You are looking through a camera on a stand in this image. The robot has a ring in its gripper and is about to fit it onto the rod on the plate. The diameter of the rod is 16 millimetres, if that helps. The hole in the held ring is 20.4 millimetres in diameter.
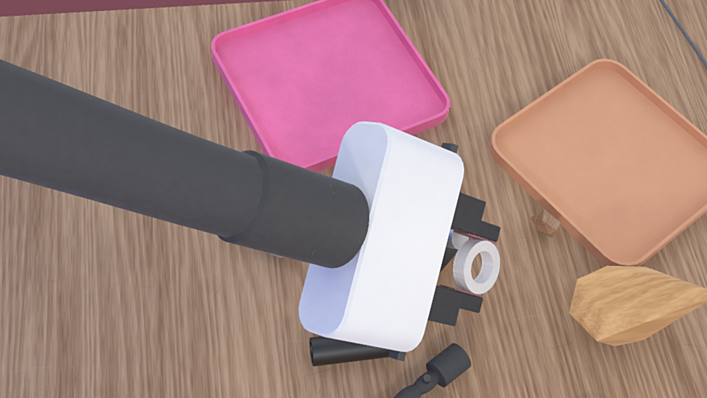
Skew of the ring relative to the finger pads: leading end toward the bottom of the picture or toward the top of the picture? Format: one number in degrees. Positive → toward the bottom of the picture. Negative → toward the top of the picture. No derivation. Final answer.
0.0
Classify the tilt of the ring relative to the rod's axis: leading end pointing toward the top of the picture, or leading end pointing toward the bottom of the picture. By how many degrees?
0.0 degrees
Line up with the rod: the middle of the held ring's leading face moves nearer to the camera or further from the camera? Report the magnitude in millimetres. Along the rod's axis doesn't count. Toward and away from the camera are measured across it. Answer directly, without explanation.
4.0 mm further
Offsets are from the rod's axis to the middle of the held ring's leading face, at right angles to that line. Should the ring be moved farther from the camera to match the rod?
Yes
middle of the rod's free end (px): (460, 237)
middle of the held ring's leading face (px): (470, 265)
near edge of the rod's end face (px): (452, 235)
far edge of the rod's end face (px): (468, 238)
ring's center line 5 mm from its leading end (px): (477, 266)
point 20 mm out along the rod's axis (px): (484, 241)
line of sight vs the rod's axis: 48.4 degrees
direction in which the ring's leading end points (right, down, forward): [-0.66, -0.12, 0.74]
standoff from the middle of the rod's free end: 16.5 mm
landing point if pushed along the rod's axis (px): (451, 260)
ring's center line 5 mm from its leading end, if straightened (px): (477, 266)
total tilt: 0.0 degrees
